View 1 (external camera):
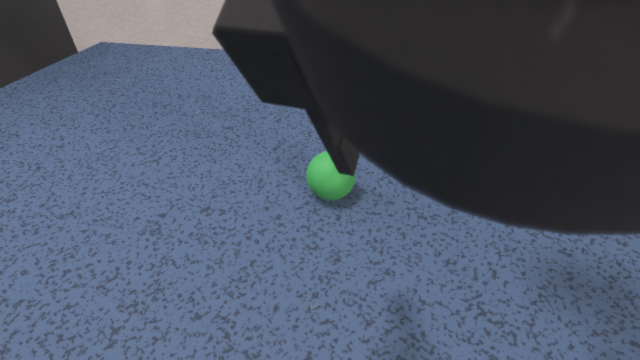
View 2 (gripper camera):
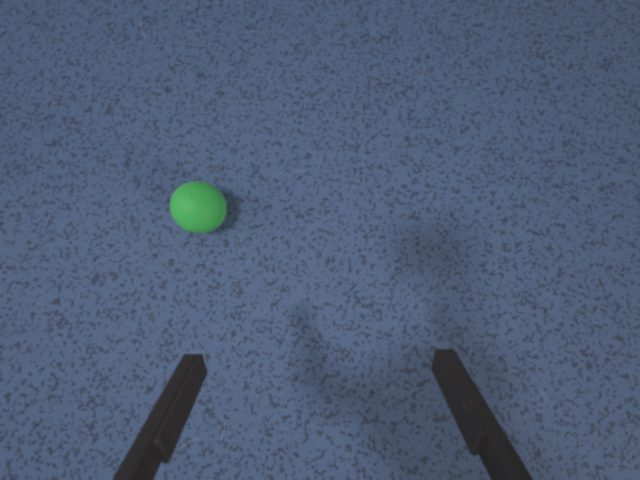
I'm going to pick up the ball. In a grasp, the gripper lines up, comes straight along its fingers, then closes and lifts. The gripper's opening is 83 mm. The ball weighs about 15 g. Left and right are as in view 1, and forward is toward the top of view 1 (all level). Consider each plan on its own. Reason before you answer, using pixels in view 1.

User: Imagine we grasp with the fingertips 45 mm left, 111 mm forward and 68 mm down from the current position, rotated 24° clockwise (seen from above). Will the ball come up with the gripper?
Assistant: Open fingertips: (296, 144) and (378, 190)
Their height above the table: 26 mm
Way in: clear.
The fingers overlap it by 14 mm from their tips.
Width at the pads: 34 mm
Once gripped, the pads press on it about 15° from head-on.
Weight: about 15 g
Center of mass: (330, 175)
The pads can hold that.
Answer: Yes

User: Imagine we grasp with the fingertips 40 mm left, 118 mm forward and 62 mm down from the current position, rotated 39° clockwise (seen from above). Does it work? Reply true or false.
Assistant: Open fingertips: (314, 127) and (374, 181)
Their height above the table: 32 mm
Way in: clear.
The fingers overlap it by 8 mm from their tips.
They meet a corner or a slope.
That's too steep for friction to hold.
Answer: false
